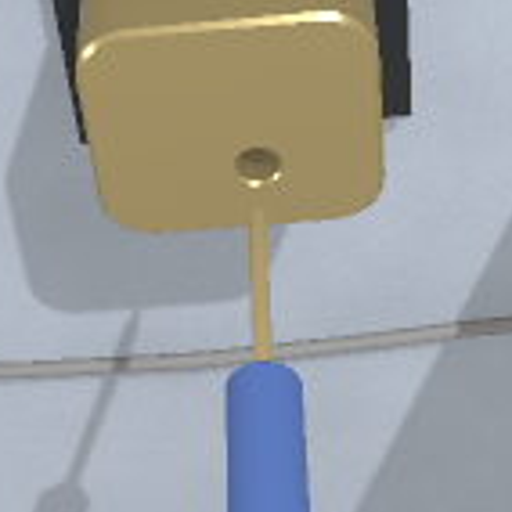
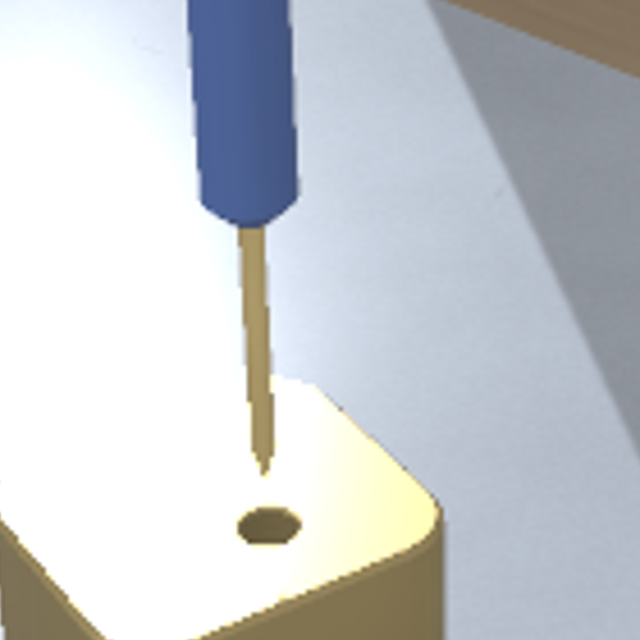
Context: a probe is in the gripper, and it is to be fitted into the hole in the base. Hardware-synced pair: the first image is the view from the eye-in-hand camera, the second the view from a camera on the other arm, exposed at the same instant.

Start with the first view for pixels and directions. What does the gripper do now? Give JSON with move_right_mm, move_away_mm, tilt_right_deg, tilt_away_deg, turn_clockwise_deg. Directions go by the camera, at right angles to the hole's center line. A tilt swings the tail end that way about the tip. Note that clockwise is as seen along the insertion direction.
{"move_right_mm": 0.3, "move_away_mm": -0.5, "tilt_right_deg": 0, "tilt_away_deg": 0, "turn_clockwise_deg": 0}
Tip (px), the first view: [256, 202]
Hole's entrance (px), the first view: [258, 166]
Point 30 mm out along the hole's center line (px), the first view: [267, 398]
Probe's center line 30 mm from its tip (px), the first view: [266, 443]
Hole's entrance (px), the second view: [268, 526]
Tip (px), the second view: [265, 478]
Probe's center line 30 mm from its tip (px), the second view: [244, 113]
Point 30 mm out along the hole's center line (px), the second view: [248, 169]
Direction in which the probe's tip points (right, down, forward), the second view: [0.01, 0.87, 0.49]
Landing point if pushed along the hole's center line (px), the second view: [267, 530]
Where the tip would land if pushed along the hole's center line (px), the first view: [255, 170]
